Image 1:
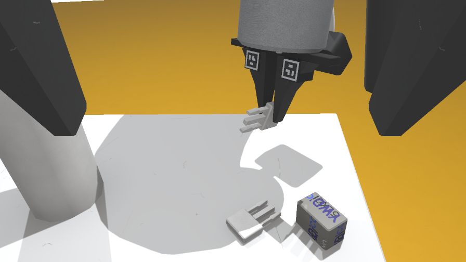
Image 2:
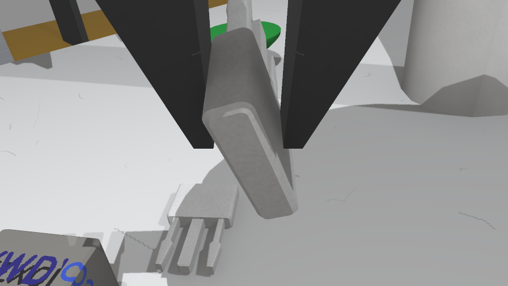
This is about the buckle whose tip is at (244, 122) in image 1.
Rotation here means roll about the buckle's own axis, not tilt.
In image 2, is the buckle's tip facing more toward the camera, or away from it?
Away
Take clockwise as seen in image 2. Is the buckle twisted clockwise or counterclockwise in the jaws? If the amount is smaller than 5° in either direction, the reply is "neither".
Counterclockwise
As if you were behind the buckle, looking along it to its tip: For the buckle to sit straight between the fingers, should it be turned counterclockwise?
No
